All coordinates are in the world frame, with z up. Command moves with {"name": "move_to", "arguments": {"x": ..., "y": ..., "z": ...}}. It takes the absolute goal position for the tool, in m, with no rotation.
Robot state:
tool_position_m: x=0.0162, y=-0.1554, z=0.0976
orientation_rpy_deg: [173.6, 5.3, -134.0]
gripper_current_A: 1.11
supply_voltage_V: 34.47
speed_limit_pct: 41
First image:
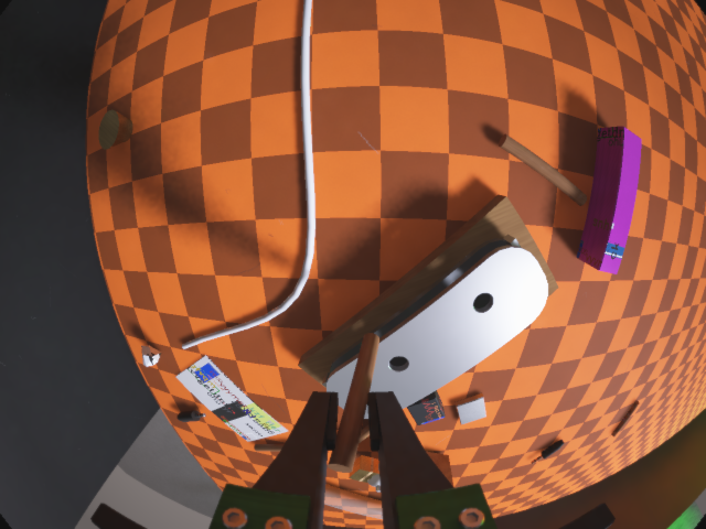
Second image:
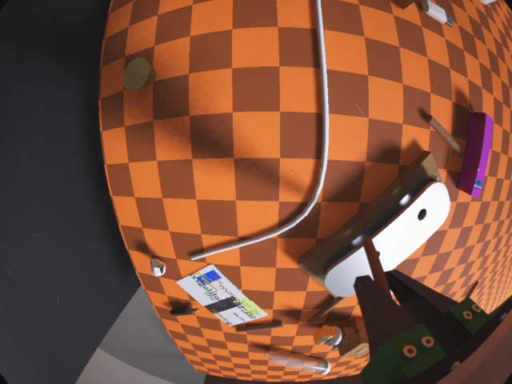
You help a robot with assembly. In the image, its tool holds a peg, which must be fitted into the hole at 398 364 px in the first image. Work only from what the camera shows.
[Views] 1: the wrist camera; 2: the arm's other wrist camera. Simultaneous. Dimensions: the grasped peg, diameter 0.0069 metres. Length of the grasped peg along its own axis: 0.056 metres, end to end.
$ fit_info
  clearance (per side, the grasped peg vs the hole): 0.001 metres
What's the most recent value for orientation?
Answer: [173.6, 5.3, -134.0]
